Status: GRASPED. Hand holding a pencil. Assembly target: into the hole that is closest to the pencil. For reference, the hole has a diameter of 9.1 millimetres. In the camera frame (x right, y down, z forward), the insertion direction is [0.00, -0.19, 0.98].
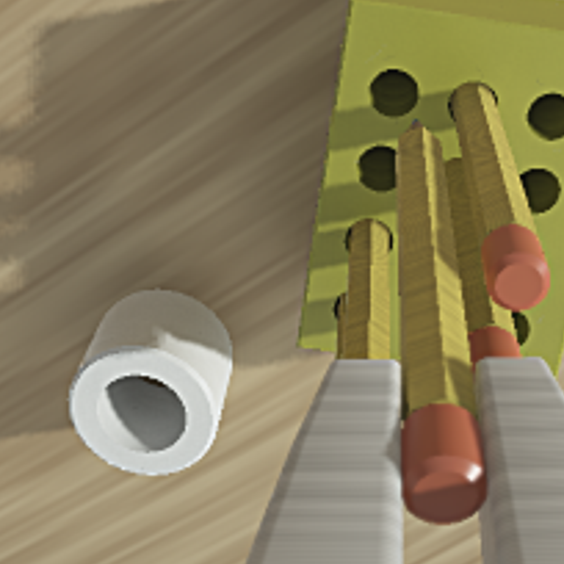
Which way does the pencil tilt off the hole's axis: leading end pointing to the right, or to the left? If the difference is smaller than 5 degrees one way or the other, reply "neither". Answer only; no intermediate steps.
neither
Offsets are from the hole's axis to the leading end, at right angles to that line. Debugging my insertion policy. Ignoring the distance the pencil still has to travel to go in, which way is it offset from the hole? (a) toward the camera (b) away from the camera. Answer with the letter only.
b
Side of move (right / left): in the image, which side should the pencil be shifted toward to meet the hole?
Left
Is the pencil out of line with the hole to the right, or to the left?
right
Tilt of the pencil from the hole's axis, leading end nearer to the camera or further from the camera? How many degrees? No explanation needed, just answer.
nearer, 1 degree
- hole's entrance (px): [393, 93]
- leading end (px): [416, 121]
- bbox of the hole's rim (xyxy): [368, 69, 419, 117]
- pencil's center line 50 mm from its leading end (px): [424, 234]
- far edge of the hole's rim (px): [395, 117]
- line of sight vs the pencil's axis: 18 degrees
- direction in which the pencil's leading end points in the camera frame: [0.00, -0.21, 0.98]
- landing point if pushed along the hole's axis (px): [414, 108]
